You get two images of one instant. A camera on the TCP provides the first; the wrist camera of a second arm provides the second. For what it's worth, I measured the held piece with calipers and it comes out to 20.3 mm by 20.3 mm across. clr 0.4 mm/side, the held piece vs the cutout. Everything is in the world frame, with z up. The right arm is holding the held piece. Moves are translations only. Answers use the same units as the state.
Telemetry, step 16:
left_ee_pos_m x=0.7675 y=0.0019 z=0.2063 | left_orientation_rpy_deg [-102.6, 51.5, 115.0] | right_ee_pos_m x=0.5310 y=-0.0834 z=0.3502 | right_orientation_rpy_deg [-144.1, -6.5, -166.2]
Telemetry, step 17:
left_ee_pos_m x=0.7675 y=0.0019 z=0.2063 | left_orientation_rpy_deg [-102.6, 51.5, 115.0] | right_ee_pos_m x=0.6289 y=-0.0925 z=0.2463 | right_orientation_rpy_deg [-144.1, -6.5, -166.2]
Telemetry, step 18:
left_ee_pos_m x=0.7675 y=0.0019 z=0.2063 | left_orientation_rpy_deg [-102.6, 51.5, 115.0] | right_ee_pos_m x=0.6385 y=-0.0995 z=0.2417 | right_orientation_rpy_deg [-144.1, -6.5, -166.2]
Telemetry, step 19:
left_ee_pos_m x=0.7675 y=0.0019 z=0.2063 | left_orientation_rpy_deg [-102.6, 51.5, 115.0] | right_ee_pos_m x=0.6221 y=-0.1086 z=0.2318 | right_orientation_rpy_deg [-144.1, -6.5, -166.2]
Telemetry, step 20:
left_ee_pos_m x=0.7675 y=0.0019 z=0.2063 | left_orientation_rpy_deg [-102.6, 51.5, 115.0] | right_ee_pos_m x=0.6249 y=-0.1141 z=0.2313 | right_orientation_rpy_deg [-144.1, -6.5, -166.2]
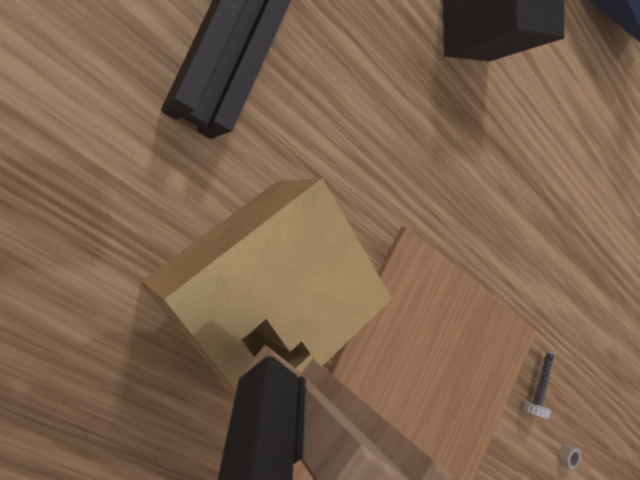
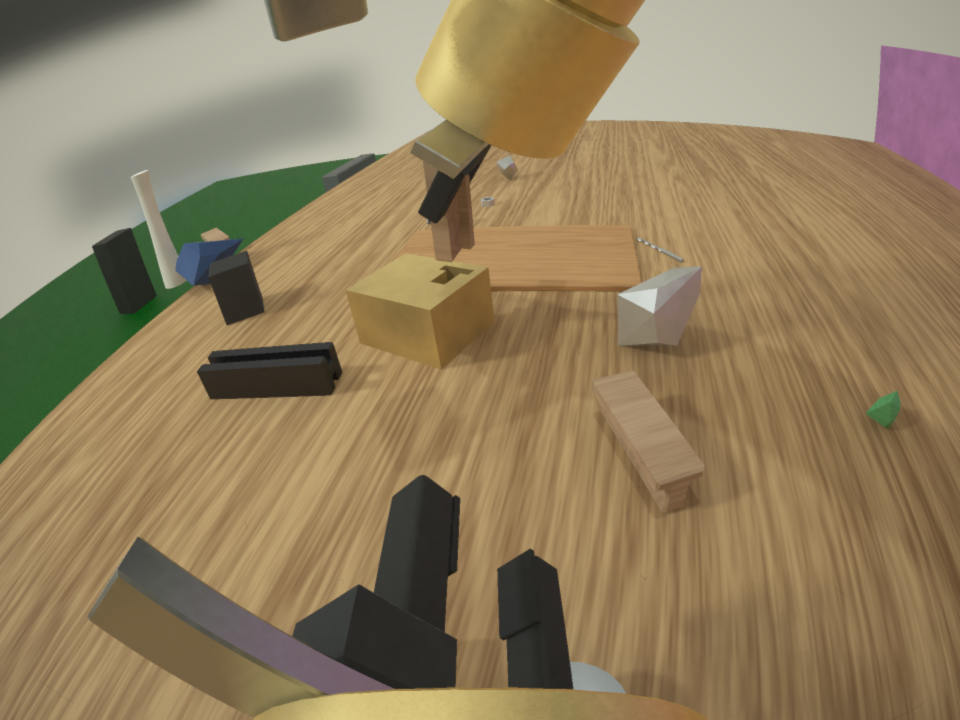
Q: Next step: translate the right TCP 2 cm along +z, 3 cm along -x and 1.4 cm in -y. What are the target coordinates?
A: x=0.5949 y=-0.1281 z=0.2513
